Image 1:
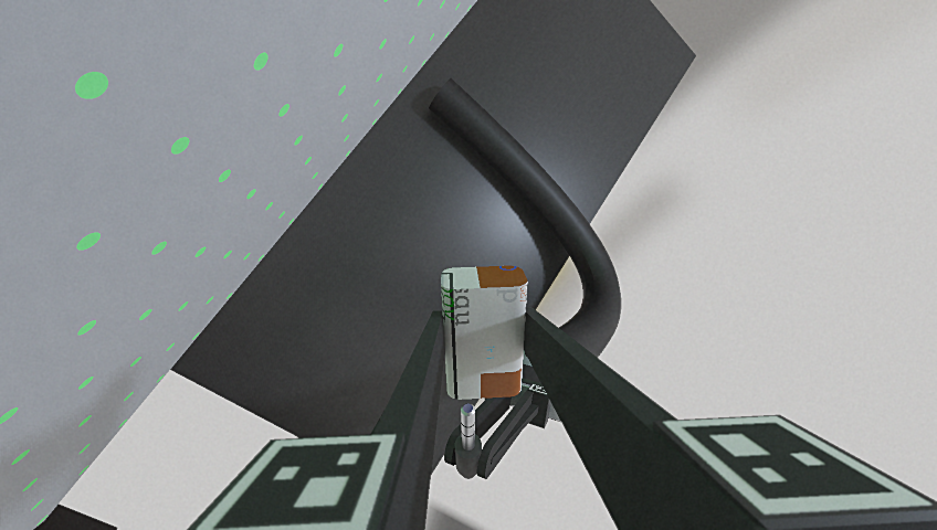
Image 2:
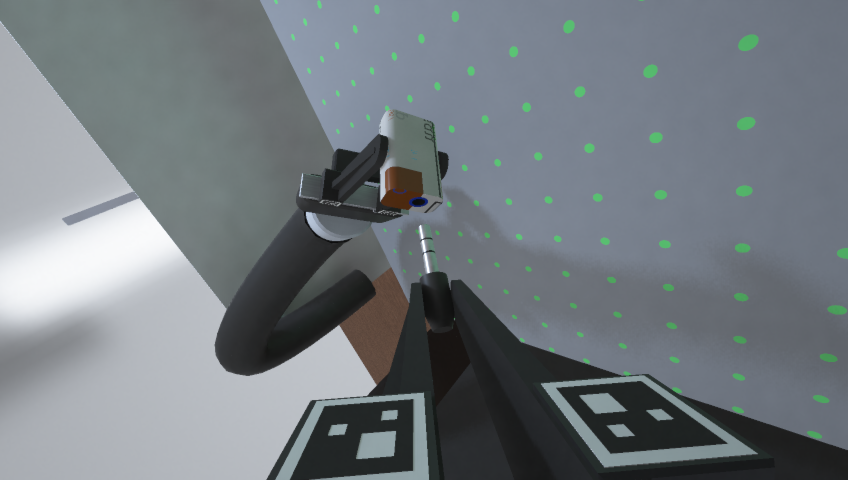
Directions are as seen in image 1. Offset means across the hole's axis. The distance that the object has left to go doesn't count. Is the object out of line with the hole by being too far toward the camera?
Yes

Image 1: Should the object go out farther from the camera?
Yes

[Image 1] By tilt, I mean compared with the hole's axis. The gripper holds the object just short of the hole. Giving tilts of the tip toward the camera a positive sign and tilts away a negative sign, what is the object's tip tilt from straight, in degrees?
+9°

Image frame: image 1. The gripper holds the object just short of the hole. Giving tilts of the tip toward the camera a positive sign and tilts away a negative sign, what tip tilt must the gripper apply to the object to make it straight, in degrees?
-9°

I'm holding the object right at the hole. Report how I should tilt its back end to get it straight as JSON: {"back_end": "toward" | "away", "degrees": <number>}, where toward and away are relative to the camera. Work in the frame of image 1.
{"back_end": "toward", "degrees": 9}

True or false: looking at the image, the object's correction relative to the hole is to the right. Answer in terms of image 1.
True

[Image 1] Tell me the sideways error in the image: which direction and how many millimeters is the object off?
Left, 3.6 mm

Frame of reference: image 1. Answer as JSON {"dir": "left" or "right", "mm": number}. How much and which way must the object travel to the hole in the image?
{"dir": "right", "mm": 3.6}
